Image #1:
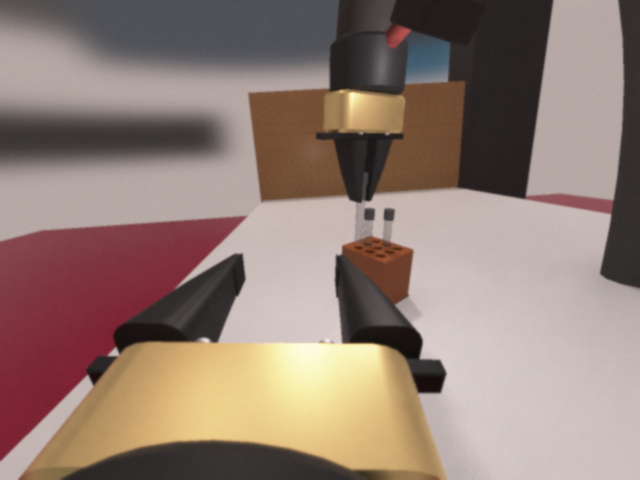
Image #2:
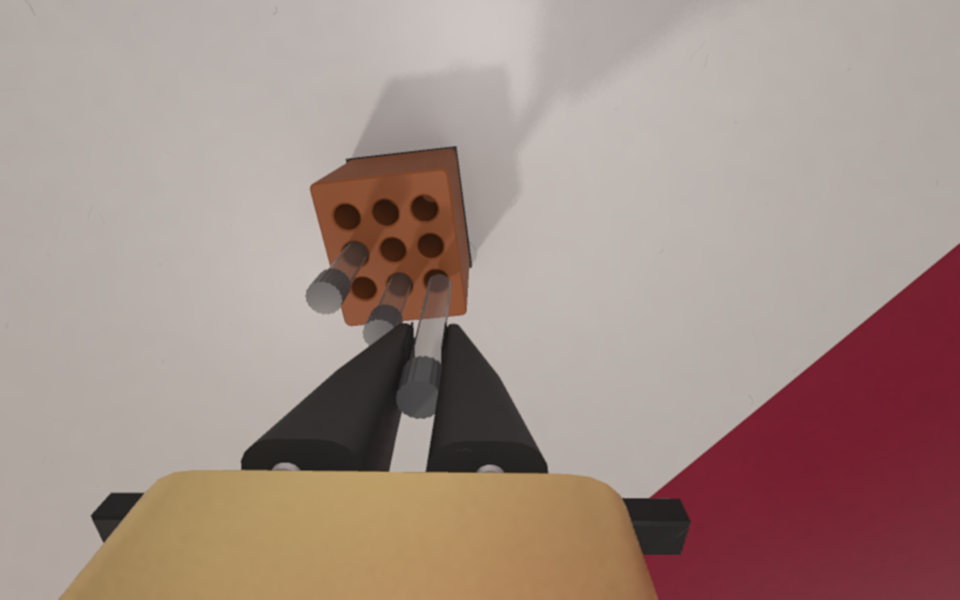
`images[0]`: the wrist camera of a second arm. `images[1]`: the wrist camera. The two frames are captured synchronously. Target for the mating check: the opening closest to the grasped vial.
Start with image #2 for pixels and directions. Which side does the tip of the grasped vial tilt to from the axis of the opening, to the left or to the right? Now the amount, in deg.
0 deg
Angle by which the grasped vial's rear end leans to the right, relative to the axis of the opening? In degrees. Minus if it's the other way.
0
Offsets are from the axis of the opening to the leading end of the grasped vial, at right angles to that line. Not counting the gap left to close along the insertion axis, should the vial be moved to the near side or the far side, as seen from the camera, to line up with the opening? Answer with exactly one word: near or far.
far
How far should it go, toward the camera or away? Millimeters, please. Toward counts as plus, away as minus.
-2.3 mm
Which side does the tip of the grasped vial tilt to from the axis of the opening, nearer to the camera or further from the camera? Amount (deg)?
further, 1 deg
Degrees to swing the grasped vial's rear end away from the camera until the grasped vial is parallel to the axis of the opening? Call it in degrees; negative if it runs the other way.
1
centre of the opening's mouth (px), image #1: (358,247)
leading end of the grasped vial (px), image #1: (358,242)
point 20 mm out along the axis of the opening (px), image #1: (359,230)
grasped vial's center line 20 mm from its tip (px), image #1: (359,224)
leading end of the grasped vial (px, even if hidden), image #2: (439,284)
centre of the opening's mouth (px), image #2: (436,281)
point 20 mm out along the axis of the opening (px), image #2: (431,302)
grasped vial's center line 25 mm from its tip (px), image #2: (435,312)
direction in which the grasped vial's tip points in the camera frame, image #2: [-0.01, -0.41, 0.91]
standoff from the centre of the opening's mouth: 7.5 mm
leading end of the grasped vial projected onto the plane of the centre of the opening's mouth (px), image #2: (441,277)
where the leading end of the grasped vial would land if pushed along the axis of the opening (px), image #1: (358,248)
